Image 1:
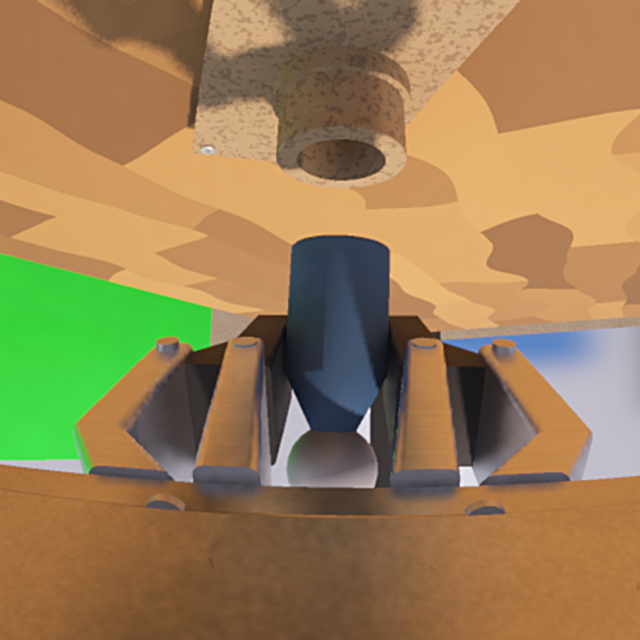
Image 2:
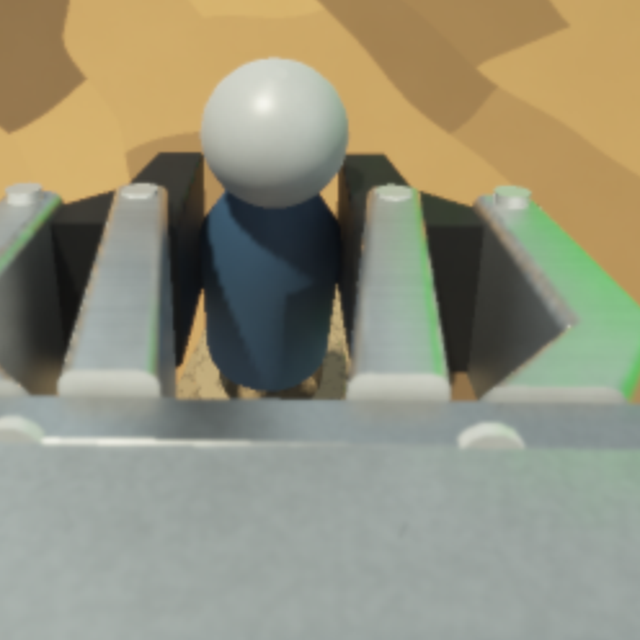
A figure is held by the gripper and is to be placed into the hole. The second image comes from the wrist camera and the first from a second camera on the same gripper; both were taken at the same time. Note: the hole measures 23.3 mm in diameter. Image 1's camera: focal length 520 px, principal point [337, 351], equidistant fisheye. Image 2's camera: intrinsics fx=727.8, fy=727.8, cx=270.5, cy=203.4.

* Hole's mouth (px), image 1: [341, 161]
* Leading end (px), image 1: [341, 248]
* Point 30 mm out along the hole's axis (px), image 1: [340, 269]
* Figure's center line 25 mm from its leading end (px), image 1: [336, 357]
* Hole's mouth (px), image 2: [270, 366]
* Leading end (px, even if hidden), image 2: [267, 338]
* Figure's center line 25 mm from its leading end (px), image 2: [270, 251]
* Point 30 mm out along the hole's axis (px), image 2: [269, 291]
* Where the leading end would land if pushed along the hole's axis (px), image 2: [269, 403]
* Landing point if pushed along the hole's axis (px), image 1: [341, 144]

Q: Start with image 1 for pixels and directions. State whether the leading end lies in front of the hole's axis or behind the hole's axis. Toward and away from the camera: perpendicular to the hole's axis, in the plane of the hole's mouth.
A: In front

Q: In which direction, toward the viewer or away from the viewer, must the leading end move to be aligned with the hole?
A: Away

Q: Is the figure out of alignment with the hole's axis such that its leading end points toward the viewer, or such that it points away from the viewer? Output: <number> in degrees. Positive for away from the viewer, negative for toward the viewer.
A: -3

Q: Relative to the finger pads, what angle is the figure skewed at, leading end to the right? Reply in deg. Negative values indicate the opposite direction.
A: +2

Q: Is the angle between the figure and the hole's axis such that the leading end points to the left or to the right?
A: Right

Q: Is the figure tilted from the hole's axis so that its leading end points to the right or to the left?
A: Right

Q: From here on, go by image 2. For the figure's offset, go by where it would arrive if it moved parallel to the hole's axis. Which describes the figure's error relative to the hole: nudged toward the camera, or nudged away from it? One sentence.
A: It's nudged toward the camera.

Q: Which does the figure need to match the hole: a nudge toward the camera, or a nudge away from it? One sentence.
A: It needs a nudge away from the camera.
